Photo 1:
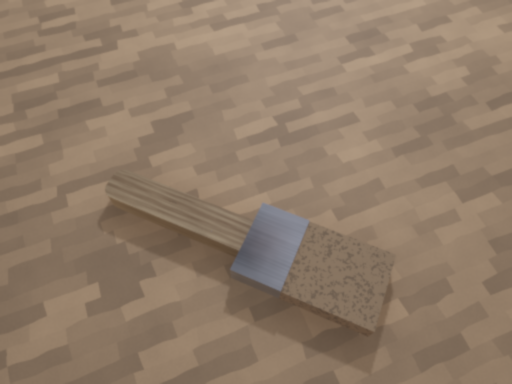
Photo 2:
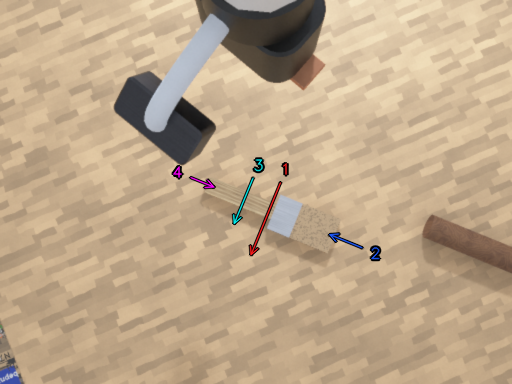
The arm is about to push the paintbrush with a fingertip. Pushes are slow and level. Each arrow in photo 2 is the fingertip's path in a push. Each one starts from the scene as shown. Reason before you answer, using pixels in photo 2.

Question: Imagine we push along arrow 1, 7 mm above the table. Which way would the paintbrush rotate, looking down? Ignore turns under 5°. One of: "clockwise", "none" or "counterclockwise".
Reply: Center of mass: [278, 213]
Path: [280, 182] to [251, 254]
Looking along the push, its line passes 11 mm right of the center of mass.
Pushing on the right turns it counterclockwise.
Answer: counterclockwise

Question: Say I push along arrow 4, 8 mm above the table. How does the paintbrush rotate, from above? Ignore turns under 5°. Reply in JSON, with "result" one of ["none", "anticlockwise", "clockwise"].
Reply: Center of mass: [278, 213]
Path: [190, 177] to [213, 186]
The line of the push goes through the center of mass.
That leaves almost no lever to turn it.
Answer: {"result": "none"}
